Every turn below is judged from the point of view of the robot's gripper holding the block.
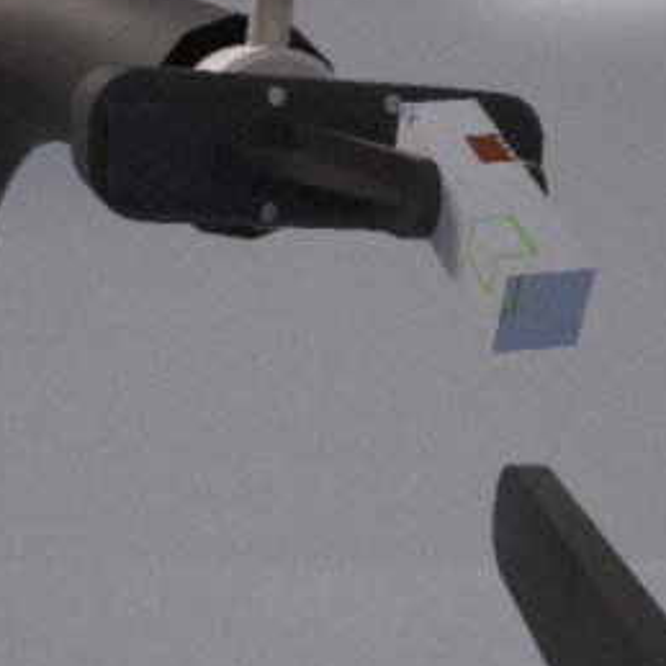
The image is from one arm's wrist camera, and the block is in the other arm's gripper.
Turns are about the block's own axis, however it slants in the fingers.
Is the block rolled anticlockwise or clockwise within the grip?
clockwise
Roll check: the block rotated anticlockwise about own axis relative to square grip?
no
